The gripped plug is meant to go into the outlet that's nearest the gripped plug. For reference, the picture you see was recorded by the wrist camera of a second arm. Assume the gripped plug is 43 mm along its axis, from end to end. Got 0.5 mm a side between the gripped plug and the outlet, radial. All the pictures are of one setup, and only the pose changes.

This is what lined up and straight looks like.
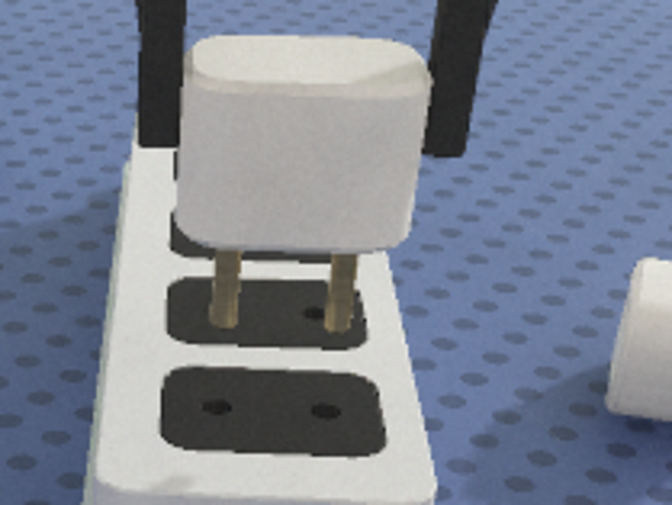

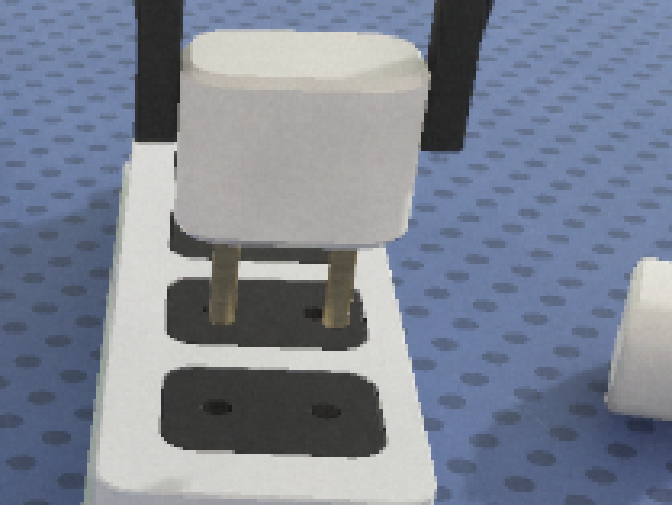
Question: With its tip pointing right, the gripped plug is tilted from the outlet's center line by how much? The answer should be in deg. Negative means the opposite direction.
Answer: 0

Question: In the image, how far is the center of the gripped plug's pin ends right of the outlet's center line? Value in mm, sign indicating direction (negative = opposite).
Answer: 0

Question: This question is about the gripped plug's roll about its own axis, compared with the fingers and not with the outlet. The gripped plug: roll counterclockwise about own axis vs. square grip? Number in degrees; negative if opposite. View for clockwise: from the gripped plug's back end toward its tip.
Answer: 0
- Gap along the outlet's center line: 16 mm

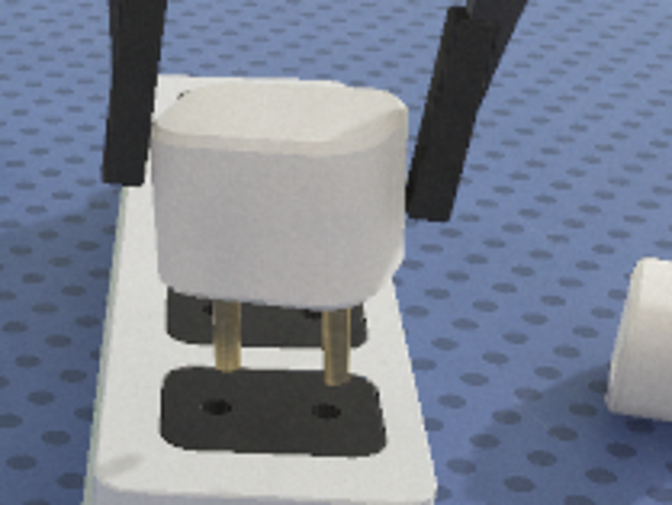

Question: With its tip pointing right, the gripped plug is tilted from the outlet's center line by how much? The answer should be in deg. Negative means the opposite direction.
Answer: 6

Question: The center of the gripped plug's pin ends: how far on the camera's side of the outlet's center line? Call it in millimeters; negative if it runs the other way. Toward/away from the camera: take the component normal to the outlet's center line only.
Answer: 7

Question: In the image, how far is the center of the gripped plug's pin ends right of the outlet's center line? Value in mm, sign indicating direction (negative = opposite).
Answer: 1

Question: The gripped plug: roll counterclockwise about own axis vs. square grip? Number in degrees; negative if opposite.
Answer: -23
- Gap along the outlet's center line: 10 mm

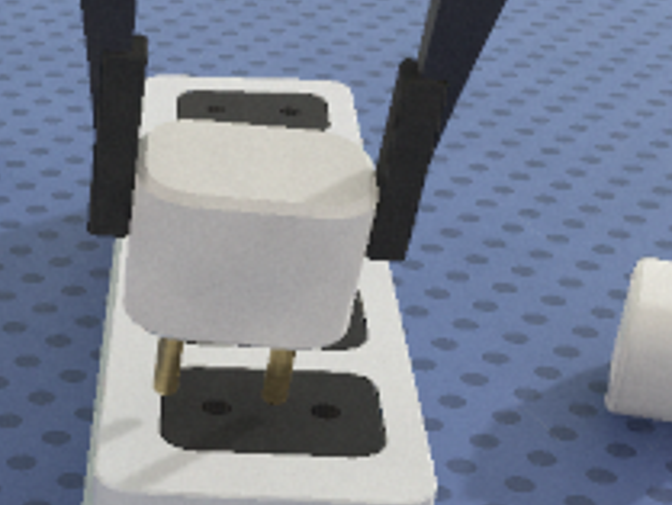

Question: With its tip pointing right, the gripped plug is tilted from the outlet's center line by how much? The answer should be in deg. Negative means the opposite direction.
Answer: -4

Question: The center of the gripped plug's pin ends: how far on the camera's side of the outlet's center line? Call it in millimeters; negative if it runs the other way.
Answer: 1

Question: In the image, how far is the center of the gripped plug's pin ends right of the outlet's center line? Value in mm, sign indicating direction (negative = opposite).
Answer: -9

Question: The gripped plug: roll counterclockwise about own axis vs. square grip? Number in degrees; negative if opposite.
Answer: 0
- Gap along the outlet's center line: 3 mm

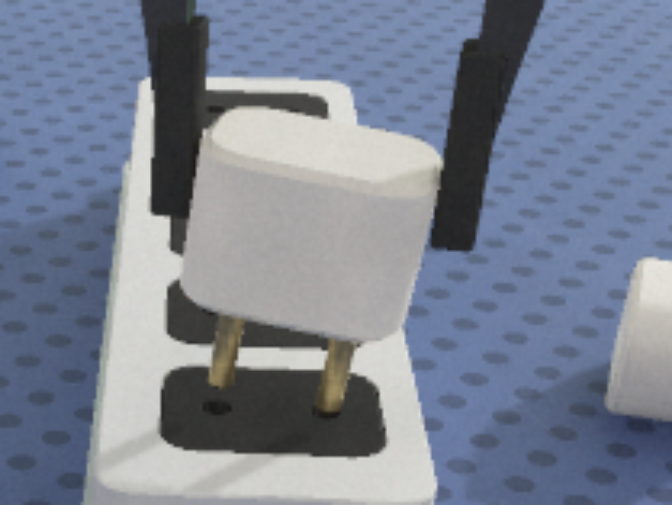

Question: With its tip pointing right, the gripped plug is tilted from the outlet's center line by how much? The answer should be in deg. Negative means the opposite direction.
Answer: -5

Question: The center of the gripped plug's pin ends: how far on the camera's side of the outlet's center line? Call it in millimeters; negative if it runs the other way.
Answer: 3

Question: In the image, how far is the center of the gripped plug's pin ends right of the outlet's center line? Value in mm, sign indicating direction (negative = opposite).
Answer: 0

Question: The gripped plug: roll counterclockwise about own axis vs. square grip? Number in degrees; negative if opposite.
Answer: 0
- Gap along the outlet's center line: 4 mm

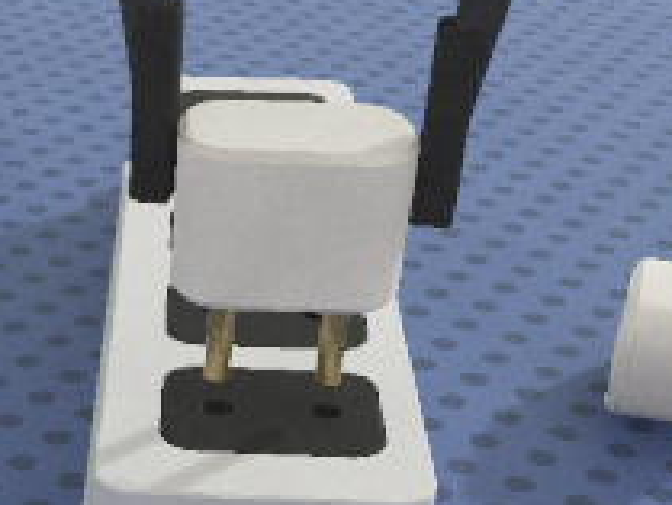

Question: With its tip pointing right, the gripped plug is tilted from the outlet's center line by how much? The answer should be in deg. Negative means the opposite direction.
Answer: 0

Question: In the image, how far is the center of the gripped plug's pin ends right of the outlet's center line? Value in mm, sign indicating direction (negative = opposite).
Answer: 0

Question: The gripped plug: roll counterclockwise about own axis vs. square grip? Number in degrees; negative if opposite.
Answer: 8
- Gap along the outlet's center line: 6 mm

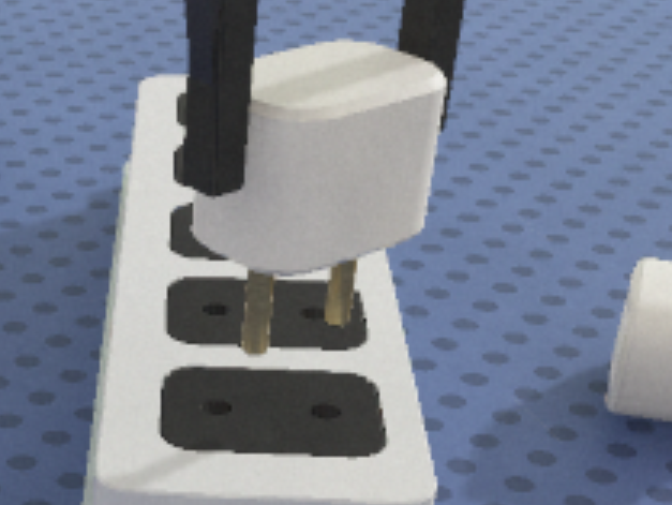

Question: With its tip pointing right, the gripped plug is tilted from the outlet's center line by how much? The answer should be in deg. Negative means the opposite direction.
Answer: 0

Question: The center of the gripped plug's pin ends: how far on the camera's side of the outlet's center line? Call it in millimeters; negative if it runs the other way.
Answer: -2

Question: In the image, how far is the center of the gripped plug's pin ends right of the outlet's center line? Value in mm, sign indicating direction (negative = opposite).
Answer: 3

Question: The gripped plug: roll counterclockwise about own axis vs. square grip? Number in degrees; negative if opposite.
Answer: 0
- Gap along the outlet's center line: 13 mm
